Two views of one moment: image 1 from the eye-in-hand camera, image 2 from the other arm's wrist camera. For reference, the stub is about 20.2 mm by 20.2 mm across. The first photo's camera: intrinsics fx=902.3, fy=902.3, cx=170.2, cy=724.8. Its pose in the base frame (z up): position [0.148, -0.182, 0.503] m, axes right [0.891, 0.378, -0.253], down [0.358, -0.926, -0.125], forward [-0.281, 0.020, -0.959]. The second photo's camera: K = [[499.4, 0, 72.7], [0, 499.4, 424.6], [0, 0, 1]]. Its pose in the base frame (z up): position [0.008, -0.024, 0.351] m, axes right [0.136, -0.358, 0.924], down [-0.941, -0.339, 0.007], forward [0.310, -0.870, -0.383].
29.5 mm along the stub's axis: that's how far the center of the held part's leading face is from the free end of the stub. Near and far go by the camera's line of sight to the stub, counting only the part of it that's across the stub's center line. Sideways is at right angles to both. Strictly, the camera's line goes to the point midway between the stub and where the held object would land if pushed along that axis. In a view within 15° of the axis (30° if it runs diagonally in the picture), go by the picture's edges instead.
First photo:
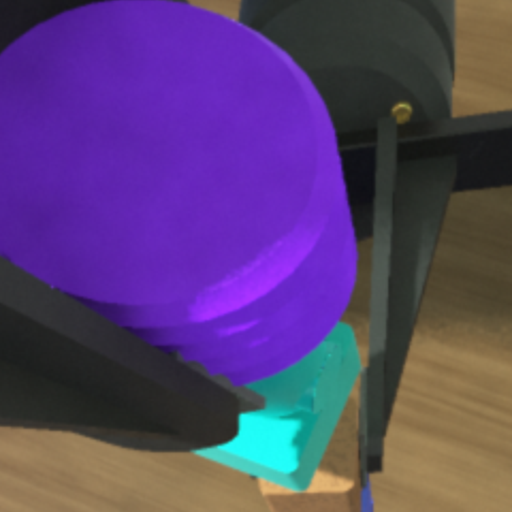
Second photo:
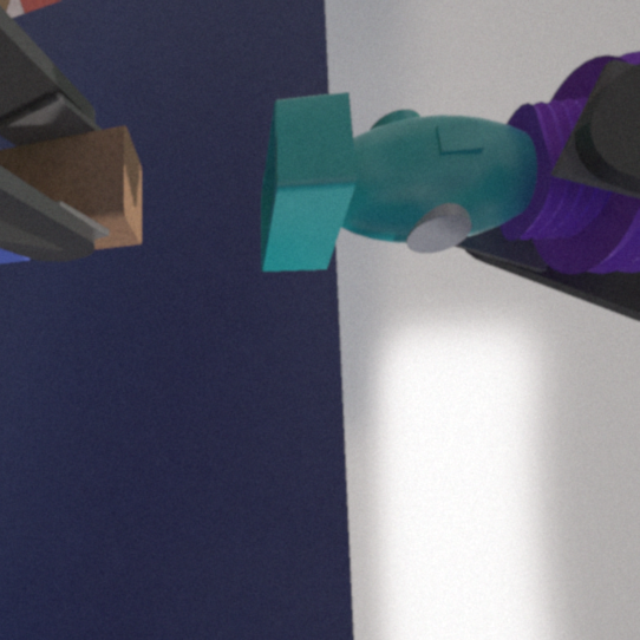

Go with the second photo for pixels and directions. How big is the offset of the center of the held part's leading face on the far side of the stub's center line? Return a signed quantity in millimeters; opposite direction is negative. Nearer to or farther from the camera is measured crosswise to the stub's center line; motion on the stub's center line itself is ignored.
1
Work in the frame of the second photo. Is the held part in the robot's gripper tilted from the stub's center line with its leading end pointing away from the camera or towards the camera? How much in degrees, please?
towards, 2.1°
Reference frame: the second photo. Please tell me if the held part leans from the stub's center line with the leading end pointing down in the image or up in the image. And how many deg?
up, 3.8°
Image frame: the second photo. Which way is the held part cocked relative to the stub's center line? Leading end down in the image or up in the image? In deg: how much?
up, 3.8°
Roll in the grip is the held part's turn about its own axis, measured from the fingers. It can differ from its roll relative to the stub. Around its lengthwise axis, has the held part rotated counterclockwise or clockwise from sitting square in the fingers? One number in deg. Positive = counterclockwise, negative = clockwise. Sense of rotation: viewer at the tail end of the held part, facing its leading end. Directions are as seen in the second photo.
-22.9
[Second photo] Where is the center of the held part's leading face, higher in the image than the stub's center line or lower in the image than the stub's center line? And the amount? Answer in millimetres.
lower, 4 mm
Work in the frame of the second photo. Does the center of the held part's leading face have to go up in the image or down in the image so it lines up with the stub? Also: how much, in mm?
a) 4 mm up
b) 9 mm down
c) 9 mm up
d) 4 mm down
a
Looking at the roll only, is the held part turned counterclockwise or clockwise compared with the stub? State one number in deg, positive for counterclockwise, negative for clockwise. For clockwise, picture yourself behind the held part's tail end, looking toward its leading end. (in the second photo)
-23.1
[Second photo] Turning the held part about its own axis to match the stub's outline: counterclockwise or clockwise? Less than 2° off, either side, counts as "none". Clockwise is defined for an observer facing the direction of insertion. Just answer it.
counterclockwise
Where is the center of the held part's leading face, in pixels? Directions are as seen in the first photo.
[270, 405]
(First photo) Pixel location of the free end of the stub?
[307, 445]
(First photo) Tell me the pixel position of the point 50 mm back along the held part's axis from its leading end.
[198, 276]
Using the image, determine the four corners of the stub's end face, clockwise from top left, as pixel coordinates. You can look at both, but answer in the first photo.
[261, 402], [357, 396], [354, 490], [258, 494]
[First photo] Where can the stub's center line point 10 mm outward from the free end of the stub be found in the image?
[302, 428]
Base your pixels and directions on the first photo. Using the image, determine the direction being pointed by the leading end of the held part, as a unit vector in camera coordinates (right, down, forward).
[0.29, -0.01, 0.96]
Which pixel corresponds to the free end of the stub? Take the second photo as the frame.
[133, 188]
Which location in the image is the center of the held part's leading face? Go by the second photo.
[267, 190]
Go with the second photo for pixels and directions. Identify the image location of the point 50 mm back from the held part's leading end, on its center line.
[539, 171]
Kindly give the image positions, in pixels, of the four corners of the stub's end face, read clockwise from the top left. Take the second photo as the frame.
[124, 121], [141, 166], [141, 246], [124, 214]
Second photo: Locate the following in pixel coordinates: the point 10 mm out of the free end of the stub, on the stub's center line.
[176, 182]
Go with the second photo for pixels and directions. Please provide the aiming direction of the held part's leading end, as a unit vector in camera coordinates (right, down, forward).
[-0.97, -0.04, 0.26]
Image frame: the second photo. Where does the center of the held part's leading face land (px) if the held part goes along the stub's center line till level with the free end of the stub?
[136, 209]
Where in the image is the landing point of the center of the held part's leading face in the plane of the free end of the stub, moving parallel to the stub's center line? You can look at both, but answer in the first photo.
[290, 460]
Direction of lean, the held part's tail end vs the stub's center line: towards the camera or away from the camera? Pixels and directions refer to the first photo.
towards
